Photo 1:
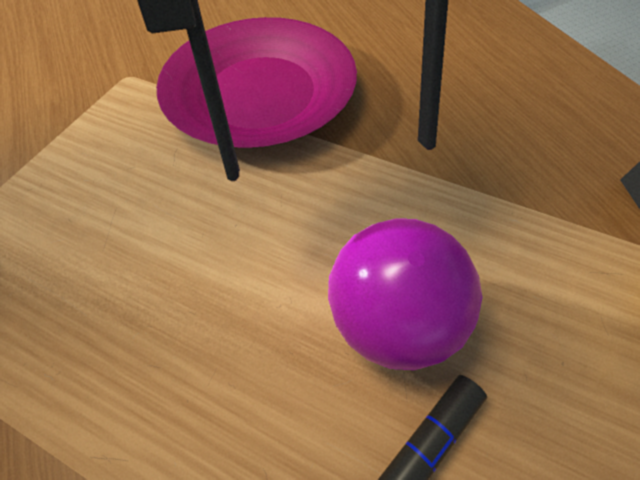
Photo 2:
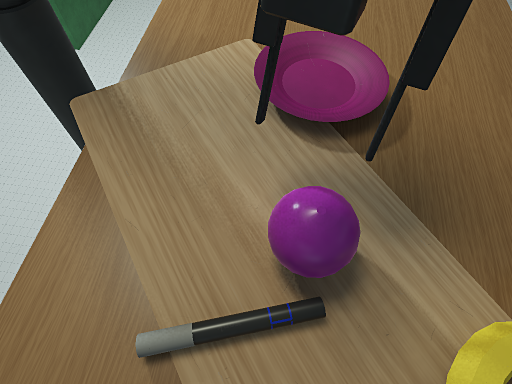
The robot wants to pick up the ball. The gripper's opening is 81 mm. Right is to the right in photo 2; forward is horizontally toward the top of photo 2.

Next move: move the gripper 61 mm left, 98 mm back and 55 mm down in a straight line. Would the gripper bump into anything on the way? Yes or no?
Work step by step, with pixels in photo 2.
Path of the gripper's tip: (312, 139) to (229, 289)
Height above the table: 81 mm to 26 mm
After 37 mm, a finger hits the ball at (342, 204).
Answer: Yes
